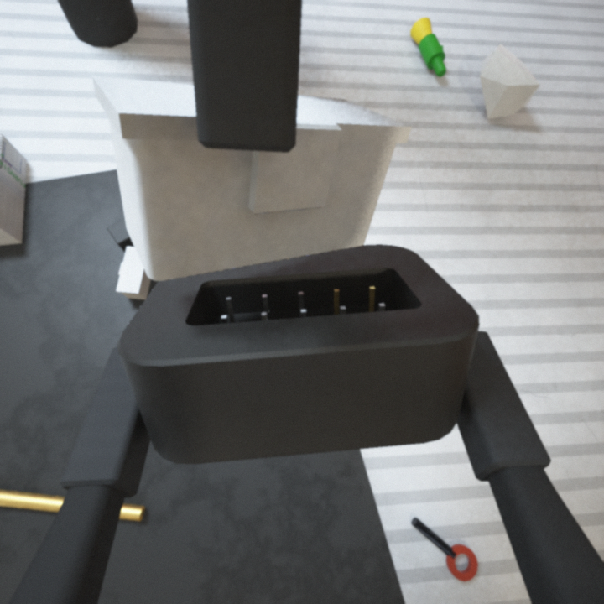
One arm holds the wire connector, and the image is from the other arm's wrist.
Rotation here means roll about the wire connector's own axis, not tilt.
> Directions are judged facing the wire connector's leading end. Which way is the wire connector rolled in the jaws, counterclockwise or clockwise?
clockwise

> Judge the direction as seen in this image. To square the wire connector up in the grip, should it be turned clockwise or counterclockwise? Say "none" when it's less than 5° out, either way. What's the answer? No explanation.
clockwise

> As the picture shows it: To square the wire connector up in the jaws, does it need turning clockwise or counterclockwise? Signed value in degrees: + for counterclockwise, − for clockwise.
-29
